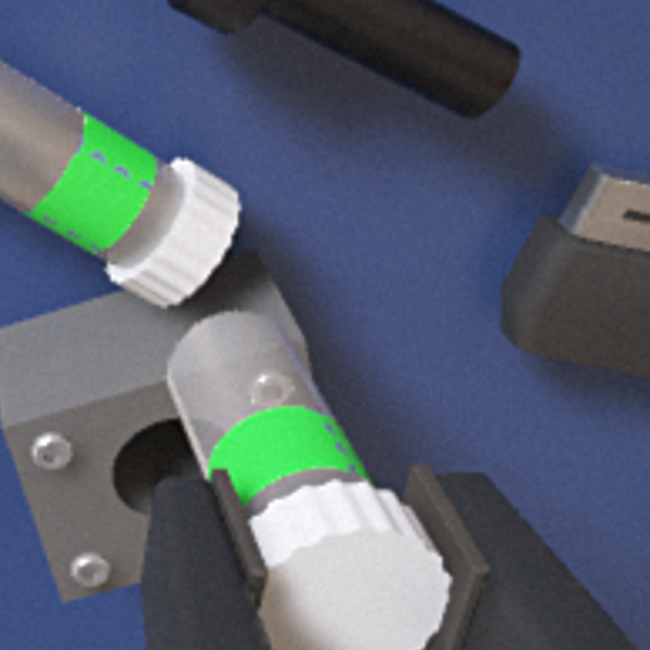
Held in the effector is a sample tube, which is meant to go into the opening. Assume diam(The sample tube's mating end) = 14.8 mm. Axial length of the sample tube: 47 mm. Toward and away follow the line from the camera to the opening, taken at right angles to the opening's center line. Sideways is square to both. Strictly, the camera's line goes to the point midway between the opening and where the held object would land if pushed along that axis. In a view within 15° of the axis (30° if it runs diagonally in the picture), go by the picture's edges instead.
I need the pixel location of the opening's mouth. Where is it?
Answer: (174, 469)
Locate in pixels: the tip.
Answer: (226, 362)
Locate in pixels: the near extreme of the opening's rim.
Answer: (155, 422)
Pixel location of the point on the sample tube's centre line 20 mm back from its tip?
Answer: (270, 450)
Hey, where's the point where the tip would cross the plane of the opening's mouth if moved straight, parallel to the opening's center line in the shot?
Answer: (205, 313)
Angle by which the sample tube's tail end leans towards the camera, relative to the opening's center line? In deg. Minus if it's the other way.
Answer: 2
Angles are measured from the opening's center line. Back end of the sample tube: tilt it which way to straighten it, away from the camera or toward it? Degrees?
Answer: Away from the camera, 2°
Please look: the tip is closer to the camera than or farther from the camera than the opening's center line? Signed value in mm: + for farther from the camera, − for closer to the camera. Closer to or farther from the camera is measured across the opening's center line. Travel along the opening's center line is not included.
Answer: -21.8
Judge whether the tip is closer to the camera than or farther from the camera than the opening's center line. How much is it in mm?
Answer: 21.8 mm closer
